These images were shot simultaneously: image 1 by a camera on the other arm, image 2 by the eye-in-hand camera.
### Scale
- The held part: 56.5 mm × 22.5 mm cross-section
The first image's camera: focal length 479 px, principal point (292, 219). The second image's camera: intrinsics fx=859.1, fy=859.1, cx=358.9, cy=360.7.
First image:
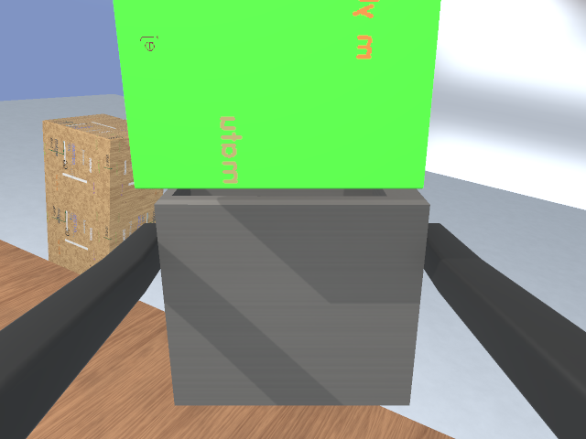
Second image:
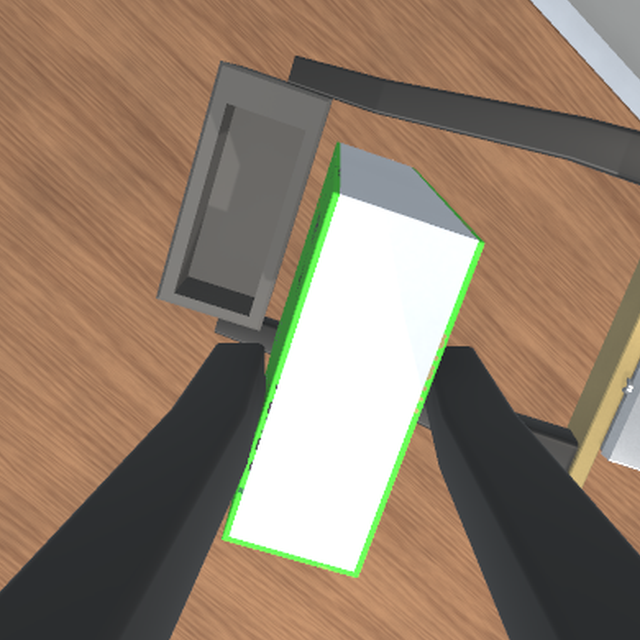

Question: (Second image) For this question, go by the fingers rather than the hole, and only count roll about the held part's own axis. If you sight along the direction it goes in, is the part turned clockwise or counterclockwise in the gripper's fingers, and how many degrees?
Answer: Clockwise, 17 degrees
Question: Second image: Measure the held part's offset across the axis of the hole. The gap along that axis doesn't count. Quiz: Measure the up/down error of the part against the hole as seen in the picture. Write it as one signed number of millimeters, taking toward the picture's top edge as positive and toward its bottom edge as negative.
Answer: -9 mm
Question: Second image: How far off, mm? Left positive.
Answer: -31 mm
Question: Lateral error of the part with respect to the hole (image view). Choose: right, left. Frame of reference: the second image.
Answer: Right
